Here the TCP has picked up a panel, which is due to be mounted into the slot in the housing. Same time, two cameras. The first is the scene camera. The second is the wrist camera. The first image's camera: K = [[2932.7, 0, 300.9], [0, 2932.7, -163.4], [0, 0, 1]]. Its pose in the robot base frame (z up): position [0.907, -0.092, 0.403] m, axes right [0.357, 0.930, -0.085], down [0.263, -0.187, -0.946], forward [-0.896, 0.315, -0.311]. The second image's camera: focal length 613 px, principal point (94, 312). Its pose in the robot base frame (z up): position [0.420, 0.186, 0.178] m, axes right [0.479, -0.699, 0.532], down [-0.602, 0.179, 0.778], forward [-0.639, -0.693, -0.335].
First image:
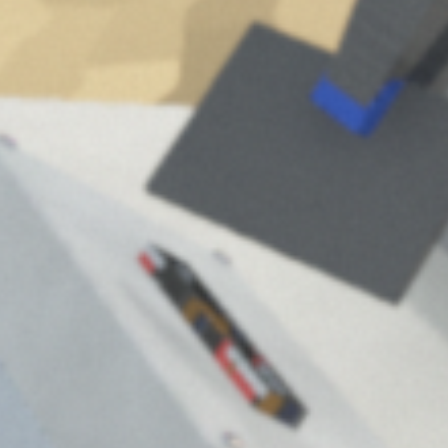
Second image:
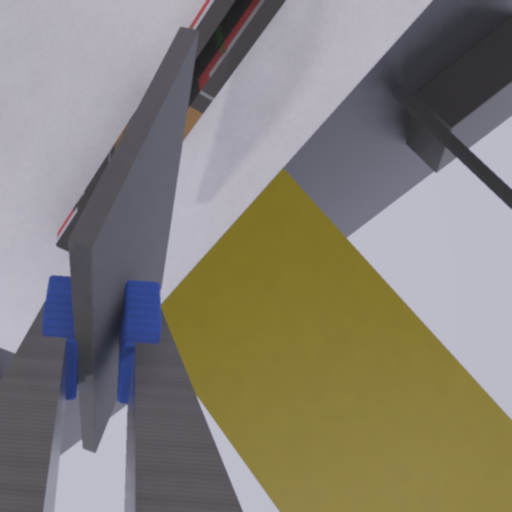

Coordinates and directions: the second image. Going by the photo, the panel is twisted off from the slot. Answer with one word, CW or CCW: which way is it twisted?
CCW
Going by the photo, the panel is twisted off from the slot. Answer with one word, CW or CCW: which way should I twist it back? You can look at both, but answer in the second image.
CW
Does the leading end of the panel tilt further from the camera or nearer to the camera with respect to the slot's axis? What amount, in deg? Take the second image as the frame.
10° nearer
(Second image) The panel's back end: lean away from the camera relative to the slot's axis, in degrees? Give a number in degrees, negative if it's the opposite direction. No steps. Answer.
+10
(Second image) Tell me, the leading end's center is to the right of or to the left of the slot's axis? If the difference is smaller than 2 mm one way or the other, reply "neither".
Right
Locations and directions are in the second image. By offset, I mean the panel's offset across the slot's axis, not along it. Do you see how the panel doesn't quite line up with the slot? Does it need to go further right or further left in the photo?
It needs to go further left.
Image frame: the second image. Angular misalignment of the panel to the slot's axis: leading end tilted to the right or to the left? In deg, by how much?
19° right
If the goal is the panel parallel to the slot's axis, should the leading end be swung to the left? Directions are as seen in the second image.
Yes
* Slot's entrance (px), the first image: (224, 321)
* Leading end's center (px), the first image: (265, 246)
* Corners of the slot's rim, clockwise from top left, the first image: (163, 252), (180, 261), (291, 398), (273, 388)
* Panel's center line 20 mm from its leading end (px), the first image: (314, 170)
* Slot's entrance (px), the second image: (153, 139)
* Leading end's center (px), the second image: (169, 186)
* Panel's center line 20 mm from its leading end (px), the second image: (137, 258)
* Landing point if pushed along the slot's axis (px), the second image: (166, 140)
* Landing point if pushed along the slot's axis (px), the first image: (217, 319)
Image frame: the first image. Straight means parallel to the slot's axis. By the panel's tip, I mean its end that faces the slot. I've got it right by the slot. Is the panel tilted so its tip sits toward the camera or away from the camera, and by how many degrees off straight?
Tip toward the camera, 22°
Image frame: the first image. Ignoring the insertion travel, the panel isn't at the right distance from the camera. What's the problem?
It's too close to the camera.
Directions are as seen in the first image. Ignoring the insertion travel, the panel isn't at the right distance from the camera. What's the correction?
Move it farther from the camera.
